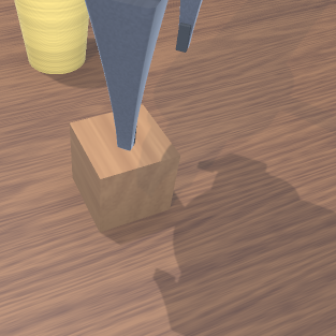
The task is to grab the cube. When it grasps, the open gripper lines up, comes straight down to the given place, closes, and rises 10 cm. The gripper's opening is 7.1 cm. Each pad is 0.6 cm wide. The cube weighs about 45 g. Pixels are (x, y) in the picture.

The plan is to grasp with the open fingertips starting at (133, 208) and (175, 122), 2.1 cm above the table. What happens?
It slips out as the fingers close.
